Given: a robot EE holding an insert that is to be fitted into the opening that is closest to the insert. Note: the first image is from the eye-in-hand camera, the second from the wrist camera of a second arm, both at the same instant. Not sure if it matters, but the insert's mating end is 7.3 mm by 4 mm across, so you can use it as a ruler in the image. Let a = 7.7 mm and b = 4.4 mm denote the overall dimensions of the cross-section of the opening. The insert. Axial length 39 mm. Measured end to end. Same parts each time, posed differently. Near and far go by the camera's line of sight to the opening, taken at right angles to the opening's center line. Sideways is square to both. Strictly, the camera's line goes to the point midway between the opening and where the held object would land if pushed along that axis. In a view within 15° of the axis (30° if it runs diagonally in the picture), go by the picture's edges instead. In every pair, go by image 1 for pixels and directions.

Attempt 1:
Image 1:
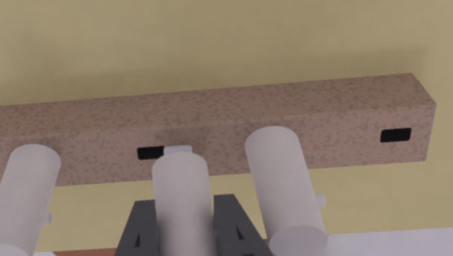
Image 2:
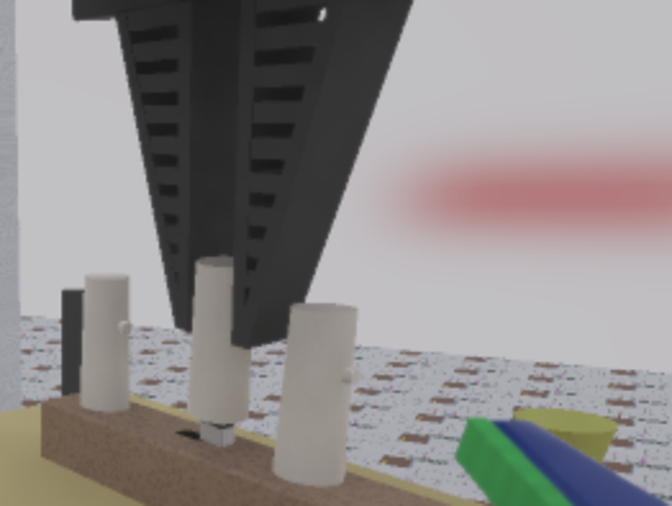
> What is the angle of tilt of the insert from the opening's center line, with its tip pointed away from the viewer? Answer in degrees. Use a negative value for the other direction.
-4
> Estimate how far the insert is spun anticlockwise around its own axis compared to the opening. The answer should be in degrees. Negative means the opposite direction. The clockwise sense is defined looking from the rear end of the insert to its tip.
-2
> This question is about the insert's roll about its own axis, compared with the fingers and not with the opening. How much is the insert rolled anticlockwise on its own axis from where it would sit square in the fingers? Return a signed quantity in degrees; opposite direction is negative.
0
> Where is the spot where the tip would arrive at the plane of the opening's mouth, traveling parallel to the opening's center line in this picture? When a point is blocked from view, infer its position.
[177, 150]
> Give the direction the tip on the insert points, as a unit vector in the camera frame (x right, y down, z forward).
[-0.04, -0.57, 0.82]

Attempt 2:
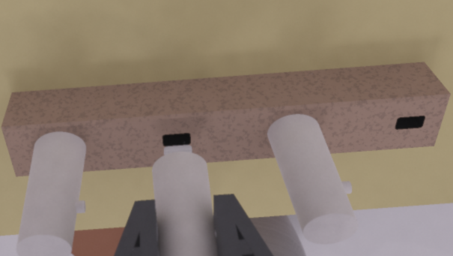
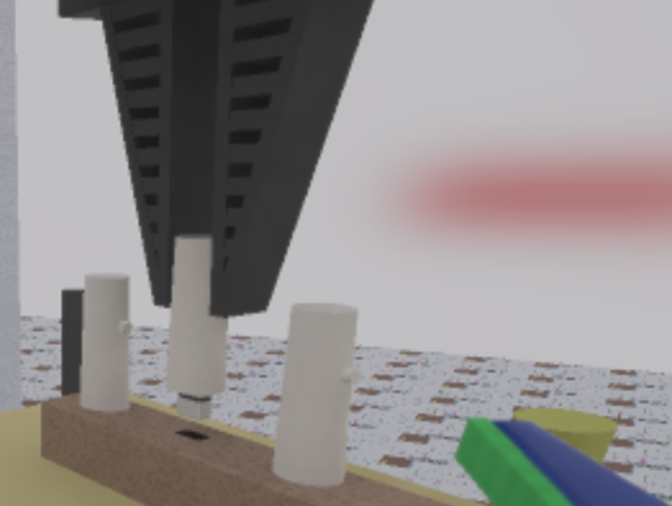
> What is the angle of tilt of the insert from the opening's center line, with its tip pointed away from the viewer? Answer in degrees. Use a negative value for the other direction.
0
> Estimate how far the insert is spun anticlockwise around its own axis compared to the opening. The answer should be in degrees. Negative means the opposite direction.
0
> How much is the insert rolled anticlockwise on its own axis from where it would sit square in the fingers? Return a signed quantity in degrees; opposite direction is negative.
0
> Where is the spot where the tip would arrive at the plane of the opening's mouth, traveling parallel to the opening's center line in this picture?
[176, 139]
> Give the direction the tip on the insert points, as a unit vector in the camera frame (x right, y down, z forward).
[-0.04, -0.57, 0.82]

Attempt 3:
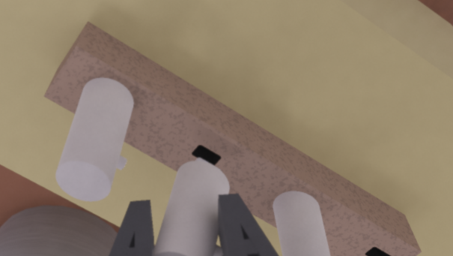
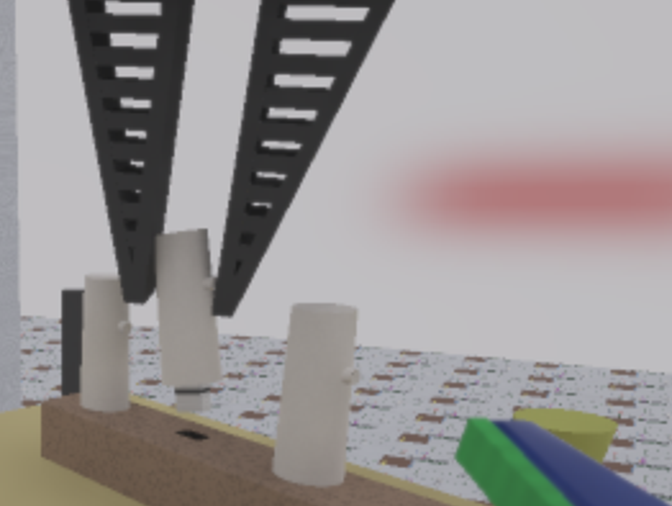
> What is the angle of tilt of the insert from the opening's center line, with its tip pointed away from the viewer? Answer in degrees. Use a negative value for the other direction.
7
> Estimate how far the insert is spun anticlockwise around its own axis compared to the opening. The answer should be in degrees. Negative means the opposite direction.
8
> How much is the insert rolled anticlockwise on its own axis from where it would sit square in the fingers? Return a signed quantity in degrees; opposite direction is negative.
-30
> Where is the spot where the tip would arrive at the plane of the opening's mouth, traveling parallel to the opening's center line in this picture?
[206, 155]
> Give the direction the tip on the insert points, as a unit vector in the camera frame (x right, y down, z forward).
[0.23, -0.38, 0.90]

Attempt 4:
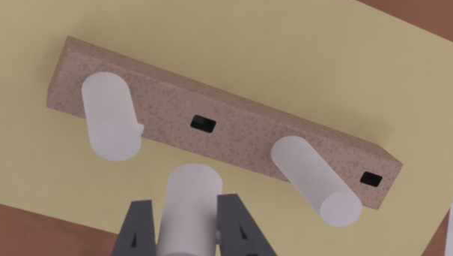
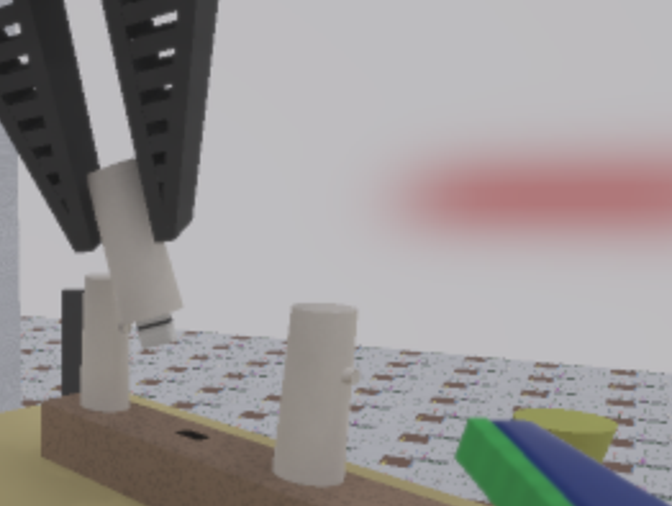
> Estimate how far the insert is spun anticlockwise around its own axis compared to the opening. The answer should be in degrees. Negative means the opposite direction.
26
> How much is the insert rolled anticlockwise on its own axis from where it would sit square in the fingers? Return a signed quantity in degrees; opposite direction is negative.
-1
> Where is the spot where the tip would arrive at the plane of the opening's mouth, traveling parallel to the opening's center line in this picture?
[180, 137]
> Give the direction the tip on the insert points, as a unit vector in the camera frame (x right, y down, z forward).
[0.14, -0.35, 0.93]
